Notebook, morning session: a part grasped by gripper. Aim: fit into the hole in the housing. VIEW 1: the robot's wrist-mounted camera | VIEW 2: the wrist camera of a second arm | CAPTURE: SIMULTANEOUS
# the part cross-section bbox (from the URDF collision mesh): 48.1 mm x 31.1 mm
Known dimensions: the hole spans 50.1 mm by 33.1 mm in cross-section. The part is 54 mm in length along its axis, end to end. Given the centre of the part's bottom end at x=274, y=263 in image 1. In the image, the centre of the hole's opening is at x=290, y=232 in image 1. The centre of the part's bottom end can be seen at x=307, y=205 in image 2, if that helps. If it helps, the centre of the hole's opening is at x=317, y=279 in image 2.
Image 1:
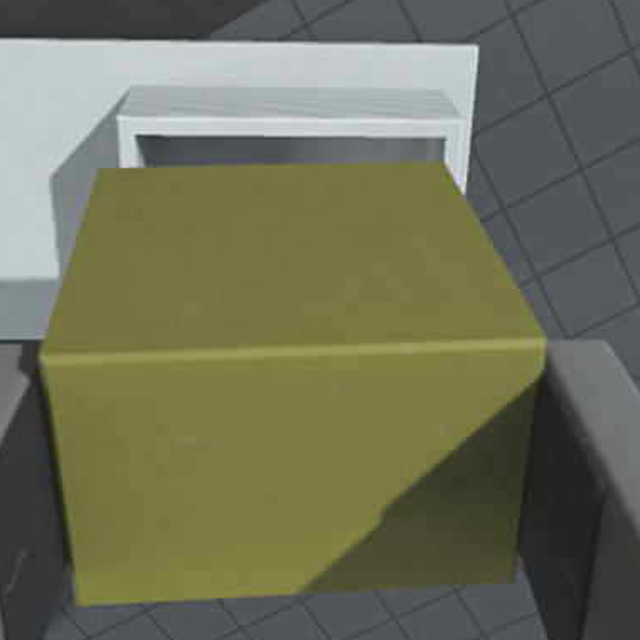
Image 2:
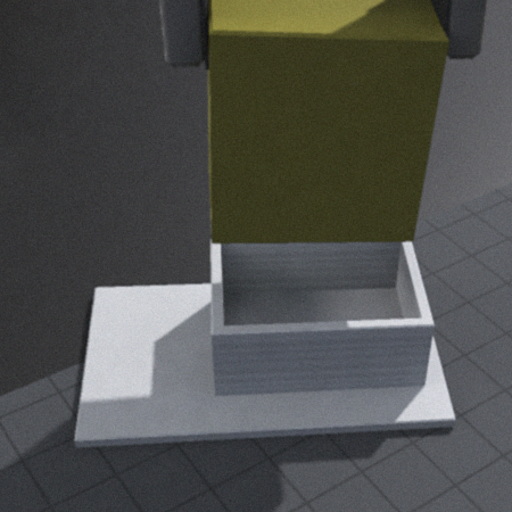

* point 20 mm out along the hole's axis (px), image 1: x=293, y=279
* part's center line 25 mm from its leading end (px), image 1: x=283, y=346
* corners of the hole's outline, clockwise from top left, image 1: x=134, y=134, x=446, y=137, x=431, y=320, x=146, y=320
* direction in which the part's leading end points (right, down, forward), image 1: [-0.08, -0.48, 0.87]
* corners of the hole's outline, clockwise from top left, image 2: x=220, y=243, x=401, y=239, x=422, y=318, x=222, y=325
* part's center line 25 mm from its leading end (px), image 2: x=314, y=118
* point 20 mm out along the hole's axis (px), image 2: x=320, y=217
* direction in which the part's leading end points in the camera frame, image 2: [-0.10, 0.73, 0.68]
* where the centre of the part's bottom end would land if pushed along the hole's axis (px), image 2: x=305, y=272
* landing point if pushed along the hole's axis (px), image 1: x=273, y=213
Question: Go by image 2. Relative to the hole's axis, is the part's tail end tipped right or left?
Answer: right
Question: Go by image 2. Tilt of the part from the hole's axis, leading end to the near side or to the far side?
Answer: far side
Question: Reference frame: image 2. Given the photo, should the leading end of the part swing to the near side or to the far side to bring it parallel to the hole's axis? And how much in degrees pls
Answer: near side, 2°
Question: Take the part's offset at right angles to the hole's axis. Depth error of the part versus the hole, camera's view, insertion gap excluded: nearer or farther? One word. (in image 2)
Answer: farther
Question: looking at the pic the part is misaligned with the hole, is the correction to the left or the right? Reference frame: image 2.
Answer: to the right
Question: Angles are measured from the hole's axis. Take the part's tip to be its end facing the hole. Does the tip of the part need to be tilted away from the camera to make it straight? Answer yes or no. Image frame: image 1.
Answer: yes
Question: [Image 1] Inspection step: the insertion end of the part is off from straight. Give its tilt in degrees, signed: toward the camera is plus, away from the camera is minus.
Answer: 2°
